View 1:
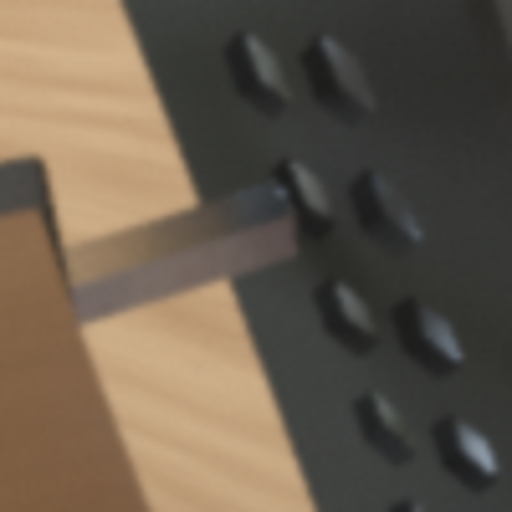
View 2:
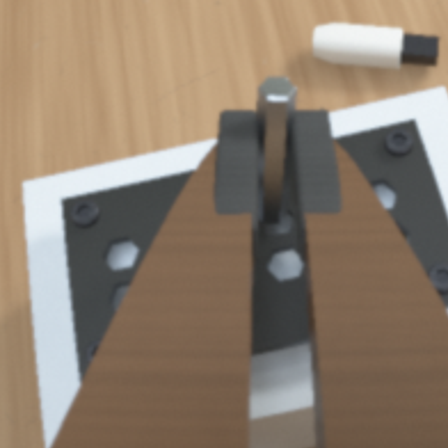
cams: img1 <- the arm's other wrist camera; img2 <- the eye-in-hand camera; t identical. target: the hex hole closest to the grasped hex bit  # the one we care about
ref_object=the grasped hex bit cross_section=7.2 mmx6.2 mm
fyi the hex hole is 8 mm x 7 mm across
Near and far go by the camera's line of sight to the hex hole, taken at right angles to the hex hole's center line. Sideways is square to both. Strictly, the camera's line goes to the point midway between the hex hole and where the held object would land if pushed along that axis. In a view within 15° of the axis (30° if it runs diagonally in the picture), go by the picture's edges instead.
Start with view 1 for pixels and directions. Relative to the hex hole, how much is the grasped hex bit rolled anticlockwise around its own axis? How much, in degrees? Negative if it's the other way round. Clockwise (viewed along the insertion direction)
-11
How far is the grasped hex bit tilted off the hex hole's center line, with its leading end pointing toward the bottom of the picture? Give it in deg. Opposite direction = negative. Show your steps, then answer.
Leading end at x=282, y=218
10 mm back along its center line: x=170, y=255
If it were straight, that would be at x=189, y=280
The difference has a component of 30.9 px toward the top of the picture
At about 12.63 px/mm, that's 30.9 / 12.63 = 2.4 mm
Its back end leans asin(2.4 / 10) = 14° that way, so its leading end points toward the bottom of the picture
So: 14
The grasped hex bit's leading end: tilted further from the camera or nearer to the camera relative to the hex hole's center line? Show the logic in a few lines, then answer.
If it were straight, the grasped hex bit would be seen about 61° from end-on
It's seen about 69° from end-on
Its back end leans 69 - 61 = 8° further from the camera, so its leading end points nearer to the camera
So: Nearer
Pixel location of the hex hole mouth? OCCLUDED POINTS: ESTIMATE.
x=301, y=200
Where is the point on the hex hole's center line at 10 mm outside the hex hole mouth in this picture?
x=209, y=261
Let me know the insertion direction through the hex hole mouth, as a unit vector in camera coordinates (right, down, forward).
[0.82, -0.43, 0.38]
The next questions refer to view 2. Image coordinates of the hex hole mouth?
x=275, y=219
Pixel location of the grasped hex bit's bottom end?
x=270, y=213
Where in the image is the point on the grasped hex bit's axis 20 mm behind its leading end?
x=274, y=146
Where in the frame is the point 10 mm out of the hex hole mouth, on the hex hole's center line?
x=271, y=198
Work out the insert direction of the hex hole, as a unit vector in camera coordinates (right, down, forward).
[0.14, 0.52, 0.84]
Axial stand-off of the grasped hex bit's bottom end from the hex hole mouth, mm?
1.9 mm
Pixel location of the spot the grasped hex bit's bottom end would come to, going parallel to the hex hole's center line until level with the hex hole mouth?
x=271, y=217
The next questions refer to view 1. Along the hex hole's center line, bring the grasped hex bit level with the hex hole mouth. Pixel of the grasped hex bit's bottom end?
x=299, y=207
